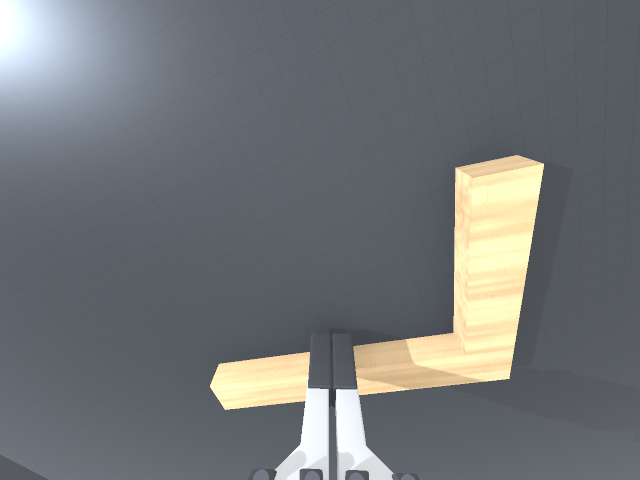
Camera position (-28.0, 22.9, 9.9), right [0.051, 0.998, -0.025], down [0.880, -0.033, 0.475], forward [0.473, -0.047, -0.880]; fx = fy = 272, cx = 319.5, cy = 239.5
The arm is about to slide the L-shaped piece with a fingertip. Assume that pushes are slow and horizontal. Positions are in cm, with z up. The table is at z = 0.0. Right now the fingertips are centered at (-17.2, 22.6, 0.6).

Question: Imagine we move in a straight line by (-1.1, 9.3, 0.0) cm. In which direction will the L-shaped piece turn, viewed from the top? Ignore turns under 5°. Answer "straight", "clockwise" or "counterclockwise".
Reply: straight

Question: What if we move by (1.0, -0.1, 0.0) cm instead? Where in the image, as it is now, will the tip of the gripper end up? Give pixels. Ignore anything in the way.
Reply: (330, 357)
